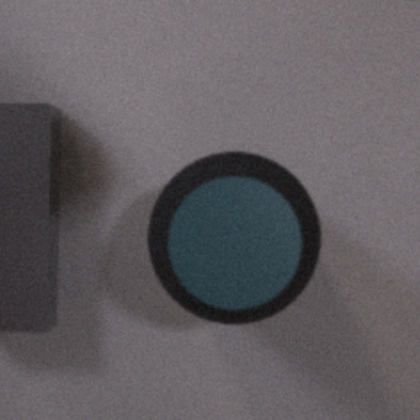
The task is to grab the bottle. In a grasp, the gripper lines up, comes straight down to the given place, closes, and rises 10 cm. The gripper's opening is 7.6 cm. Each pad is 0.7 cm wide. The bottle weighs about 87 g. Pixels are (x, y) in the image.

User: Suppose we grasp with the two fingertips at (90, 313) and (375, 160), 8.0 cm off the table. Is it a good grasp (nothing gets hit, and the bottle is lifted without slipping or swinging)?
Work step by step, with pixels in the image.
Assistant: Way in: clear.
The fingers overlap it by 2.2 cm from their tips.
Width at the pads: 3.2 cm
Once gripped, the pads press on it about 30° from head-on.
Weight: about 87 g
Center of mass: (234, 234), 0.1 cm horizontally from the middle of where it's gripped
The pads can hold that.
Answer: Yes.
